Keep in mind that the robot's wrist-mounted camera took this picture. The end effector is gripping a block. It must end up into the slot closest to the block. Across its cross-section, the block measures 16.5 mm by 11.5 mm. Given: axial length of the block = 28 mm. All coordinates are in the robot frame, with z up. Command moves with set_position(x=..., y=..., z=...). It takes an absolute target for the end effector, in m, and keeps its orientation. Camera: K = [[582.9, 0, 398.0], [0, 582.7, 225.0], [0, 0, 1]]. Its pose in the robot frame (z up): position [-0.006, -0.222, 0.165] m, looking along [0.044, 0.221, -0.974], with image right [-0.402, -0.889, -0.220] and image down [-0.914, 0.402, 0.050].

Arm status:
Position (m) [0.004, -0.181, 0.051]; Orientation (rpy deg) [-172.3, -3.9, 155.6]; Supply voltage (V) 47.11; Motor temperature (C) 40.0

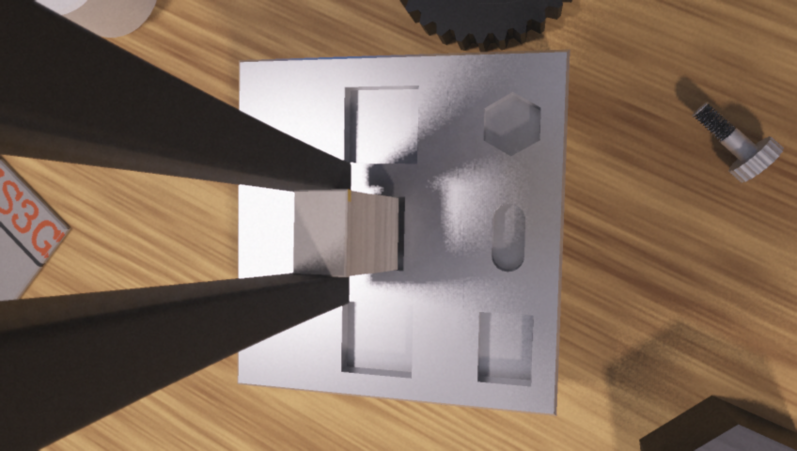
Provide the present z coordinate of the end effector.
0.051 m
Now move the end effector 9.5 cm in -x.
set_position(x=-0.091, y=-0.181, z=0.051)
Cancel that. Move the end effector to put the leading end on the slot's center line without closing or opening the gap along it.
set_position(x=0.004, y=-0.181, z=0.051)
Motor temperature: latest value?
40.0 C
